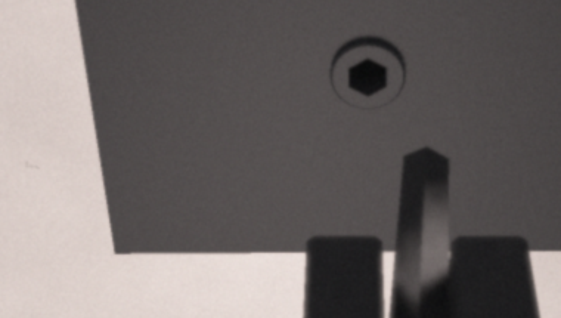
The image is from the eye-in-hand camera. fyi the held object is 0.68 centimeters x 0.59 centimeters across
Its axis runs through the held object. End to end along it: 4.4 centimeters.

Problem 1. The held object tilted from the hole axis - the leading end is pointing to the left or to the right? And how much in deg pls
6.1 degrees right

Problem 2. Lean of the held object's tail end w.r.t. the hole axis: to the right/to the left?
left

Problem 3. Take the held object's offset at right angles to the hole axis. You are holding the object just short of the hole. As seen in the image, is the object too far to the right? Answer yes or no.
Yes

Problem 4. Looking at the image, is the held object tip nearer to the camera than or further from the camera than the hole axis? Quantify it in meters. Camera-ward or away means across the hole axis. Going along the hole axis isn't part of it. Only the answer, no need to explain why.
0.003 m nearer

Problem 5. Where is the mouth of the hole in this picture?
(367, 77)

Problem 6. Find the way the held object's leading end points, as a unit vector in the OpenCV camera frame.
[0.11, -0.43, 0.90]

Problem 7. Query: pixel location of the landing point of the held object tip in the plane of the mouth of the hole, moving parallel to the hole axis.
(411, 60)
